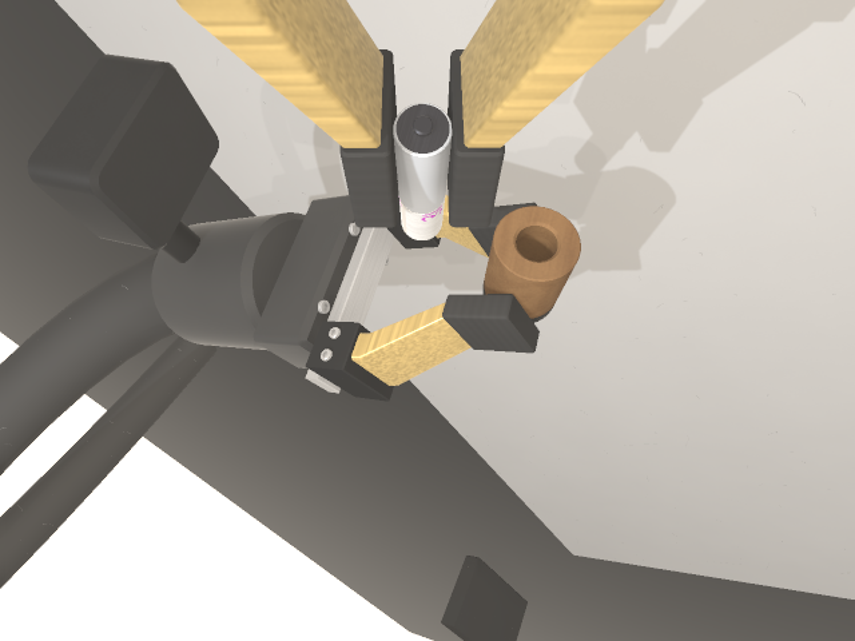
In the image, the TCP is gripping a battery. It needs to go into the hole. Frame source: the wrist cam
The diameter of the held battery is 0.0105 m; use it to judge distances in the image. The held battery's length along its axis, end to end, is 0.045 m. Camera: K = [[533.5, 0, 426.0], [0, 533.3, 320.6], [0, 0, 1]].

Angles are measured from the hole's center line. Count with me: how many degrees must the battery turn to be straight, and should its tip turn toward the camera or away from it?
12 degrees, toward the camera.
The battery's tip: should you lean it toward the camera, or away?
toward
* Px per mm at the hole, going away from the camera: 3.1
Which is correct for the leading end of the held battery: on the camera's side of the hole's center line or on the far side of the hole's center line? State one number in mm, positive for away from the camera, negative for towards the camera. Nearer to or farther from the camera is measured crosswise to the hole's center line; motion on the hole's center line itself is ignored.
-7.1
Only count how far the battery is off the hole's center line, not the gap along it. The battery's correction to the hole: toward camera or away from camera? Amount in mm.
Away from camera, 7.1 mm.
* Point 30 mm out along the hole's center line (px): (563, 171)
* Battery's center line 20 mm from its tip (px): (422, 187)
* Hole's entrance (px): (537, 241)
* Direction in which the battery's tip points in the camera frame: [-0.01, 0.19, 0.98]
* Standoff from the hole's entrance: 11.4 mm
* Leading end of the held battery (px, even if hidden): (421, 221)
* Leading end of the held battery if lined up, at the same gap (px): (546, 218)
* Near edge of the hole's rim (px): (535, 259)
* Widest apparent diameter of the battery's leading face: 39 px
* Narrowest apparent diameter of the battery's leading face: 37 px
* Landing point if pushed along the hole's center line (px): (422, 245)
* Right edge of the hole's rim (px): (558, 245)
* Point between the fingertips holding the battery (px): (422, 179)
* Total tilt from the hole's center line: 12°
